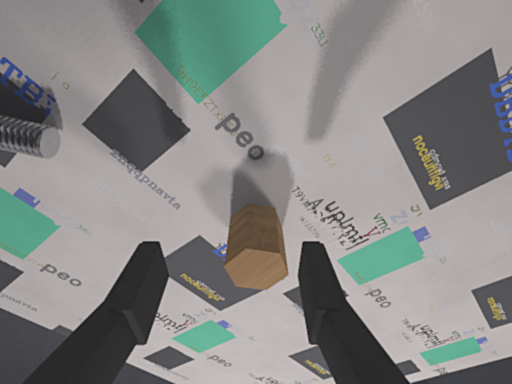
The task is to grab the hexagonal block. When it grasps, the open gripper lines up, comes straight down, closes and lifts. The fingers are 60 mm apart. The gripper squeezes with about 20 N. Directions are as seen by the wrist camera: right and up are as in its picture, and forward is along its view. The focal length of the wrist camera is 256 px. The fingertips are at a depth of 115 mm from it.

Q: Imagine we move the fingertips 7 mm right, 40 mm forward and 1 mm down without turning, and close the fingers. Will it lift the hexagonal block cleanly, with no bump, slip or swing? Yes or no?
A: Yes

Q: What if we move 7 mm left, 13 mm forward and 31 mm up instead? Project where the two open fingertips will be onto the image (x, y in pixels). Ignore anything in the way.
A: (161, 190) and (281, 190)

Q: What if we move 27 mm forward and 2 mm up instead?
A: (182, 242) and (291, 242)

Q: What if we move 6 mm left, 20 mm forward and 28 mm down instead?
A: (167, 303) and (281, 303)
